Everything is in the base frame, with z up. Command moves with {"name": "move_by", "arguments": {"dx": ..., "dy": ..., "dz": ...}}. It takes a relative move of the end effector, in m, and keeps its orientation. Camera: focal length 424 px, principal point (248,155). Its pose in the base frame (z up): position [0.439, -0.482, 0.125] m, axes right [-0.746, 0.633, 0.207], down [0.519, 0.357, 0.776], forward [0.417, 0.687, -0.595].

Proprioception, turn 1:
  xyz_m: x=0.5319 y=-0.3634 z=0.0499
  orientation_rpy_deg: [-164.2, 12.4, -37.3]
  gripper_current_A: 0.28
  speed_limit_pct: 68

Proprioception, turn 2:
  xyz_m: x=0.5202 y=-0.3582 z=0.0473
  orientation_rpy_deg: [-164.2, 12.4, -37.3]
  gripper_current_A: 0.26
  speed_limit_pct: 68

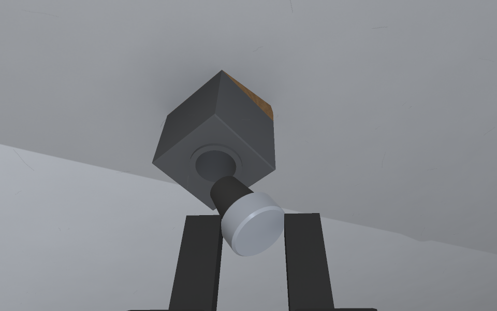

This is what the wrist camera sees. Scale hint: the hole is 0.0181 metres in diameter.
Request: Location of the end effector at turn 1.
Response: x=0.5319 y=-0.3634 z=0.0499
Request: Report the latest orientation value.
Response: [-164.2, 12.4, -37.3]
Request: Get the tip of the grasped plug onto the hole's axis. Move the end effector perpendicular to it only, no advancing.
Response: {"name": "move_by", "arguments": {"dx": 0.0007, "dy": -0.0053, "dz": -0.0019}}
